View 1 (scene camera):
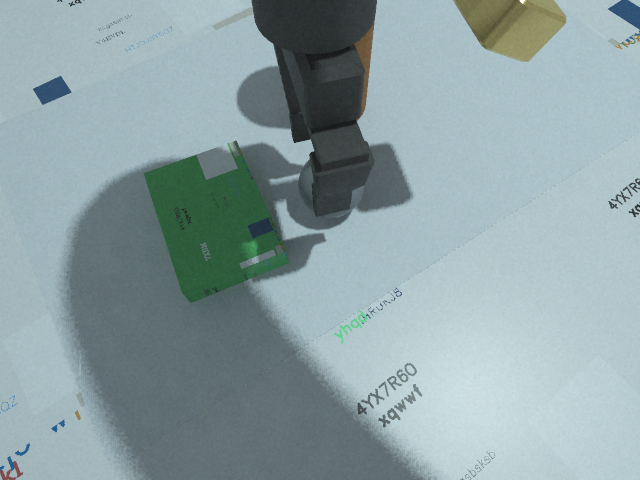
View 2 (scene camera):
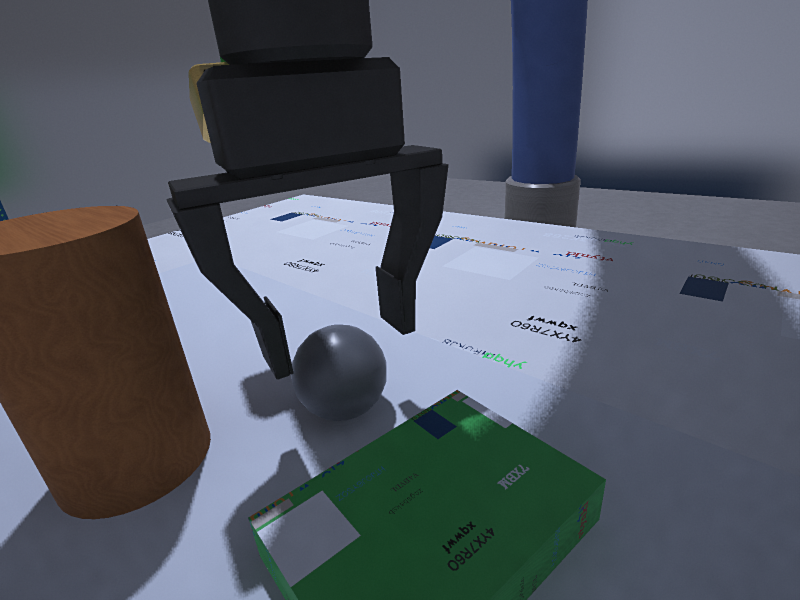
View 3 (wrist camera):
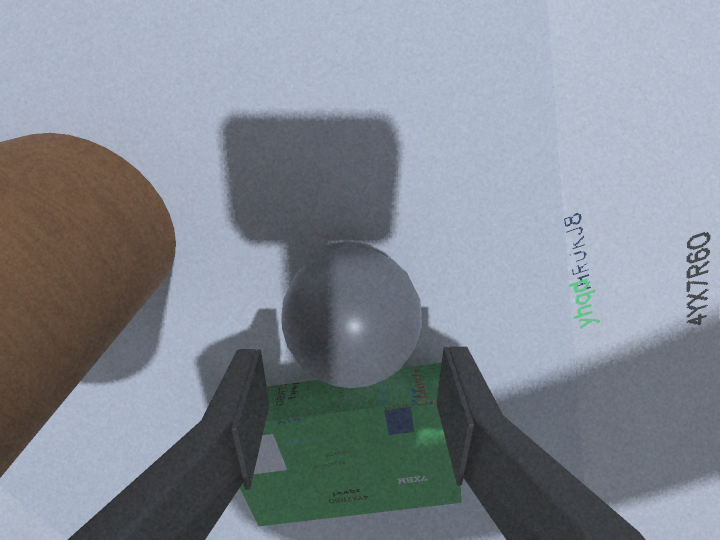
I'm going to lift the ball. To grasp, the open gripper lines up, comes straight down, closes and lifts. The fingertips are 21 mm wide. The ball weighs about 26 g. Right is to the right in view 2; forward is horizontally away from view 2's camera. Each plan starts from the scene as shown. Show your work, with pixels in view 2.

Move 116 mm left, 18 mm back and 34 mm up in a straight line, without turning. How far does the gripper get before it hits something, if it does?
Path of the gripper's tip: [341, 343] to [10, 308]
Height above the table: 41 mm to 75 mm
After 16 mm, a finger hits the wooden cylinder at [129, 220].
Answer: About 16 mm

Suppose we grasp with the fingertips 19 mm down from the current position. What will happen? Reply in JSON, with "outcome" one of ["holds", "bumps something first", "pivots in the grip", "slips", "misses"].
Open fingertips: [293, 399] and [394, 361]
Their height above the table: 22 mm
Way in: clear.
The fingers overlap it by 22 mm from their tips.
Width at the pads: 43 mm
Once gripped, the pads press on it head-on.
Weight: about 26 g
Center of mass: [339, 371], 8 mm horizontally from the middle of where it's gripped
The pads can hold that.
Answer: {"outcome": "holds"}

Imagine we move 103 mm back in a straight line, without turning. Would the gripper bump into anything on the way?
Path of the gripper's tip: [341, 343] to [286, 582]
Height above the table: 41 mm to 41 mm
Nothing is in the way.
Answer: No.

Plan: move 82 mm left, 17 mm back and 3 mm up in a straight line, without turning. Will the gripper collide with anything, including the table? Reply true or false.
Path of the gripper's tip: [341, 343] to [130, 371]
Height above the table: 41 mm to 44 mm
After 15 mm, a finger hits the wooden cylinder at [128, 220].
Answer: true

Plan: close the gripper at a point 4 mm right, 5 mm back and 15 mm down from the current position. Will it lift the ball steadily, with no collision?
Open fingertips: [298, 398] and [402, 359]
Their height above the table: 26 mm
Way in: clear.
The fingers overlap it by 17 mm from their tips.
Width at the pads: 40 mm
Once gripped, the pads press on it about 15° from head-on.
Weight: about 26 g
Center of mass: [339, 371], 12 mm horizontally from the middle of where it's gripped
The pads can hold that.
Answer: Yes

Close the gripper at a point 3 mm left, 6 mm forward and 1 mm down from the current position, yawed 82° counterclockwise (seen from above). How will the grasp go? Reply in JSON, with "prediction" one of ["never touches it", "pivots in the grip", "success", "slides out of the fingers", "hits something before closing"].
Open fingertips: [324, 315] and [352, 366]
Their height above the table: 40 mm
Way in: clear.
The fingers overlap it by 4 mm from their tips.
They meet a corner or a slope.
That's too steep for friction to hold.
Answer: {"prediction": "slides out of the fingers"}
